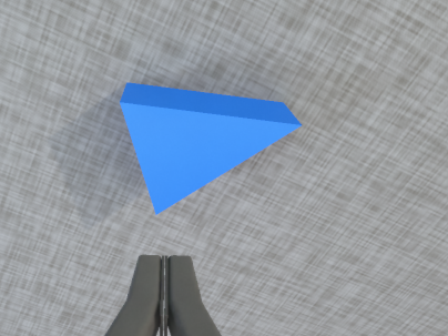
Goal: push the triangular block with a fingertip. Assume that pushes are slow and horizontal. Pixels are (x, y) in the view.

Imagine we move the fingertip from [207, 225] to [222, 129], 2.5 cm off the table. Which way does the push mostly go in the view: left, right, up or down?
up

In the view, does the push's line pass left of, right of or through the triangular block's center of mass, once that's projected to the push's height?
Right of it

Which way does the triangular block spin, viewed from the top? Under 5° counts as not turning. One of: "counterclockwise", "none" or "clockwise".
counterclockwise
